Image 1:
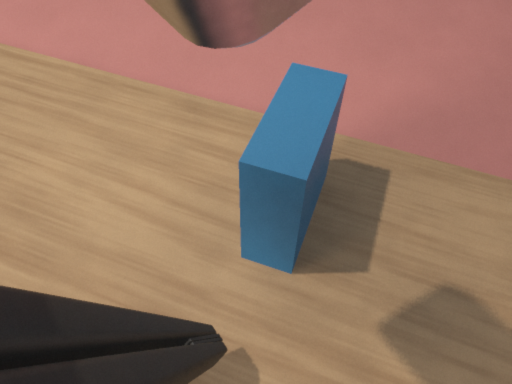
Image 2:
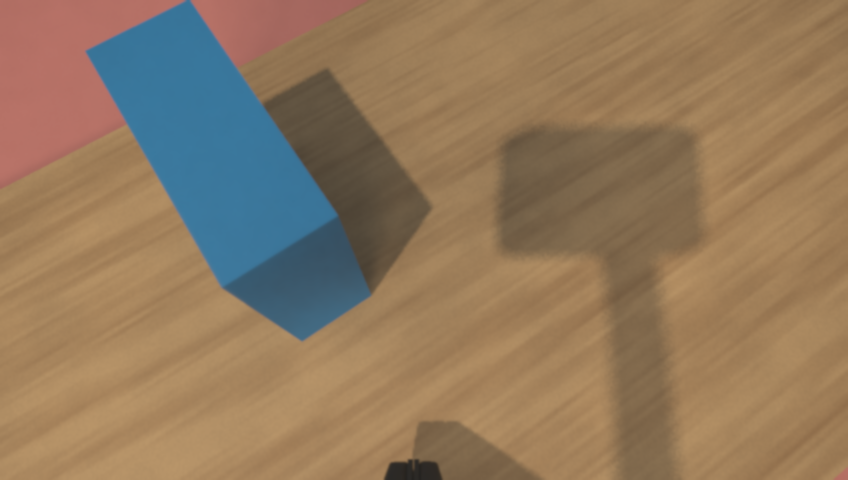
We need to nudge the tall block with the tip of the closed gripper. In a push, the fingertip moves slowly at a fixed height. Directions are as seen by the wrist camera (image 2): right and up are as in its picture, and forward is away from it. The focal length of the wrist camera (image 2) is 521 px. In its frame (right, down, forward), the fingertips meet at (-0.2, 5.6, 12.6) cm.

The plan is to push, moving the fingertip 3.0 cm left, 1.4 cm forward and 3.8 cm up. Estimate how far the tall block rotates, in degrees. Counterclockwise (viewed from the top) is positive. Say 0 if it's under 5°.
0

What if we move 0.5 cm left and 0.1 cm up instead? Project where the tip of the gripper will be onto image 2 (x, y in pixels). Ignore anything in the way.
(392, 468)
